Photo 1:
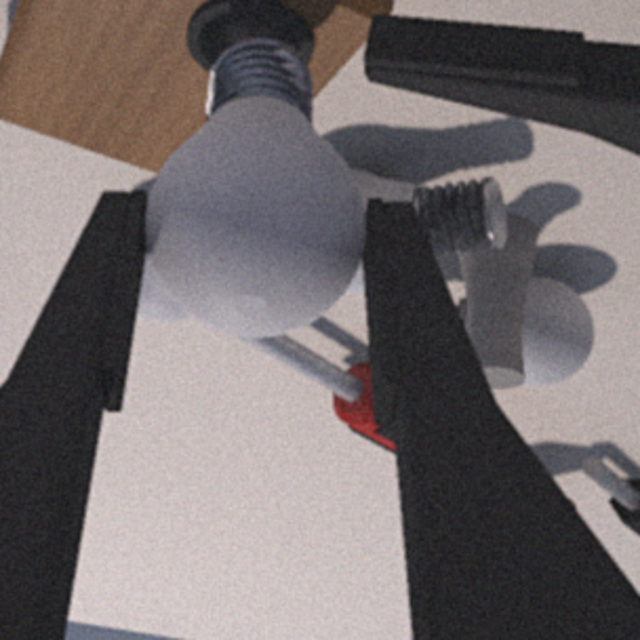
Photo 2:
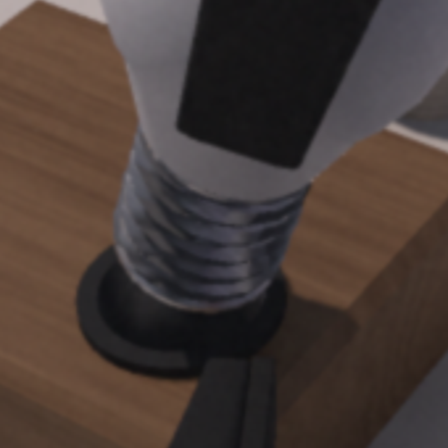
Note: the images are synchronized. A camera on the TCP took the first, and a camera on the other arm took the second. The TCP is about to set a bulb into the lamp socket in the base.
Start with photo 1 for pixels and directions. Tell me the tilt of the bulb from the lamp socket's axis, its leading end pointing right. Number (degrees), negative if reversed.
-3
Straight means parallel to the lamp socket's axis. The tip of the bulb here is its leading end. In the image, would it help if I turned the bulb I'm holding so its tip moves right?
Yes
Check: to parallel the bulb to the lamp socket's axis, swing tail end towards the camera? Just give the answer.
no
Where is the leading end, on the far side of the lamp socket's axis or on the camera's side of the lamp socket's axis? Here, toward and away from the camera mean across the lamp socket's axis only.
camera's side
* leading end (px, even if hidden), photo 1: (261, 79)
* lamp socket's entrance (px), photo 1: (249, 46)
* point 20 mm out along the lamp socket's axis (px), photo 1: (233, 142)
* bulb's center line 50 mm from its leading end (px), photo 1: (251, 301)
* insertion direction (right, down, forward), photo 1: [0.15, -0.87, 0.46]
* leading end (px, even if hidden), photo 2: (195, 247)
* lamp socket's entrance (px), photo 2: (180, 291)
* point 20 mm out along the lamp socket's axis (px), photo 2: (161, 135)
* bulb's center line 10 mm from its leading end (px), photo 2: (217, 178)
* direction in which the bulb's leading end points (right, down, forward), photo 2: [-0.26, 0.52, 0.82]
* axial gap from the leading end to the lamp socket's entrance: 9 mm
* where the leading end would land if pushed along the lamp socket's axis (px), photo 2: (203, 315)
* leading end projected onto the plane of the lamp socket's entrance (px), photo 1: (267, 36)
